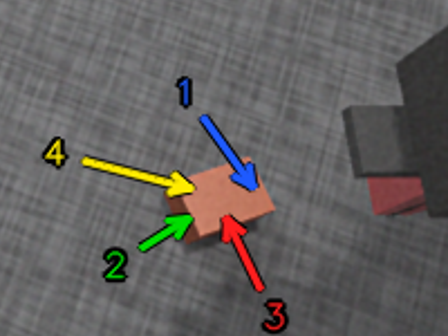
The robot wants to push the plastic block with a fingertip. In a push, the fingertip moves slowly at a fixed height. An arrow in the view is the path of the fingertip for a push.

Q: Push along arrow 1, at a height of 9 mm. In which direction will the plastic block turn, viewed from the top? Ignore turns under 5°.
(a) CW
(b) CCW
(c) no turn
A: a
